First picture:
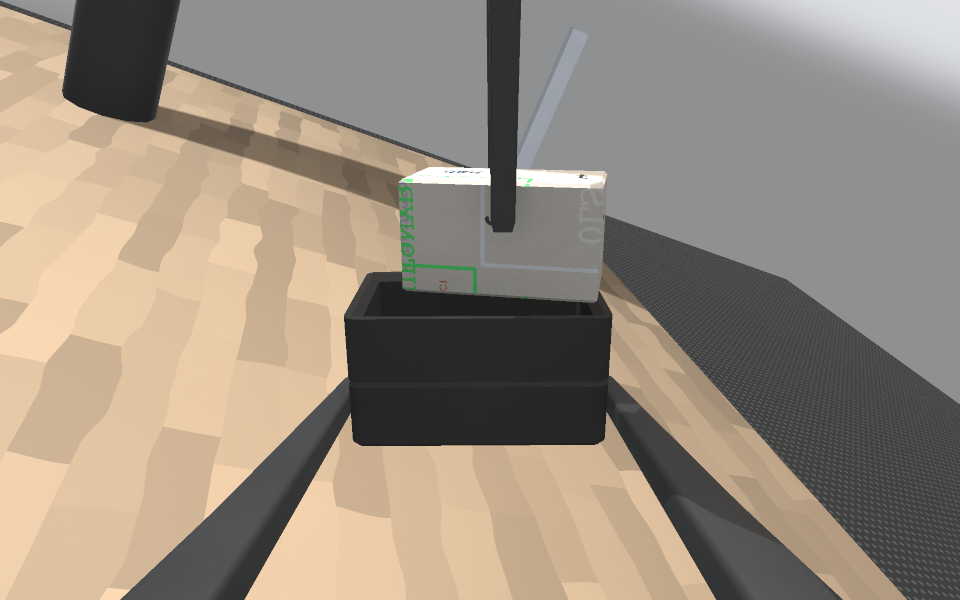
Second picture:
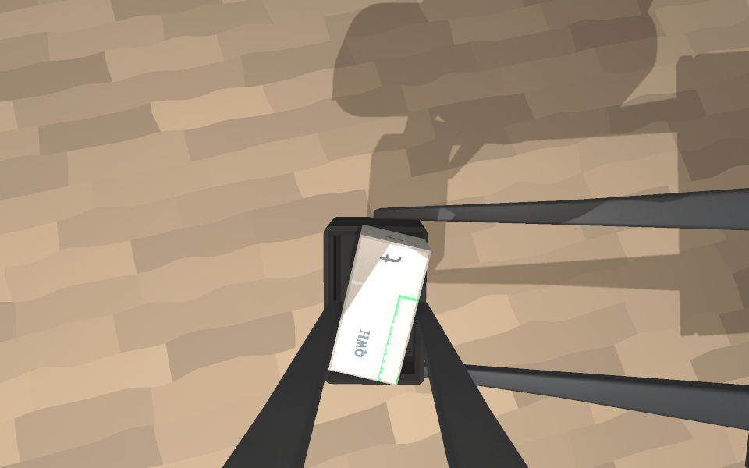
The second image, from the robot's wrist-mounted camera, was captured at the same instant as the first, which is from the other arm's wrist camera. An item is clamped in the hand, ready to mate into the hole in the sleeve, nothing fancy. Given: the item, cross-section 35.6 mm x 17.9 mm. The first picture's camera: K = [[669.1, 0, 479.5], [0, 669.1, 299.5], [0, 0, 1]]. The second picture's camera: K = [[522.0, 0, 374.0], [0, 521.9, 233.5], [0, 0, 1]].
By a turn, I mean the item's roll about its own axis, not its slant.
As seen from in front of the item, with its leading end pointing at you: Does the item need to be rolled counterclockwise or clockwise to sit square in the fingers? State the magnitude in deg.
clockwise, 13°
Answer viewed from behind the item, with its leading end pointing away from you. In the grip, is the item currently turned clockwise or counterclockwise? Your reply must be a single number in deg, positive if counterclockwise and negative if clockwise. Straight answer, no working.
-13
